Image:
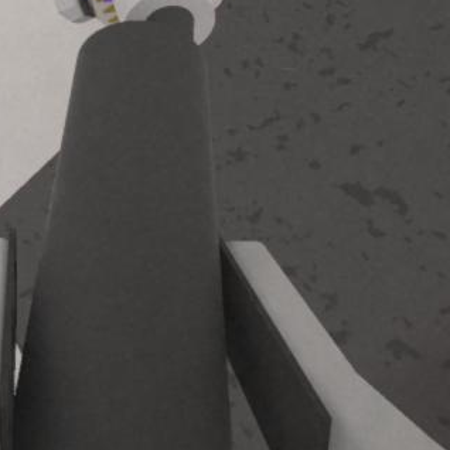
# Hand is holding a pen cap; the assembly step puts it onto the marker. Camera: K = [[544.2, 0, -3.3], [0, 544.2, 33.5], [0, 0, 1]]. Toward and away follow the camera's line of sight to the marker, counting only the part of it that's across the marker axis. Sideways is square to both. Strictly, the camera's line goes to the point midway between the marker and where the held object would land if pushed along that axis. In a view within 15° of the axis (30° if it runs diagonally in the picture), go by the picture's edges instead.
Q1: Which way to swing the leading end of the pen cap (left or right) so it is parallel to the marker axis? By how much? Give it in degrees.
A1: 10 degrees left

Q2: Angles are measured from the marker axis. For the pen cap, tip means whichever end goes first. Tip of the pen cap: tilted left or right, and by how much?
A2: Right by 10°

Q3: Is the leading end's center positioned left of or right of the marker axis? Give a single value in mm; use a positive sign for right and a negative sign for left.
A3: -5.5

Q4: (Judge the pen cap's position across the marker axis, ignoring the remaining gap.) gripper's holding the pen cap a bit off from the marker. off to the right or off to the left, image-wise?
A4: to the left
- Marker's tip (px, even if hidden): [176, 51]
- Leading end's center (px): [139, 67]
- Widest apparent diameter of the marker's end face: 33 px
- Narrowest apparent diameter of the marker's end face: 22 px
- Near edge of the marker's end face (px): [174, 40]
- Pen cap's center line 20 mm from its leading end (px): [132, 186]
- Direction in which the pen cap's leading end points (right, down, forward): [0.23, -0.65, 0.72]
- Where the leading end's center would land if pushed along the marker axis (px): [137, 58]
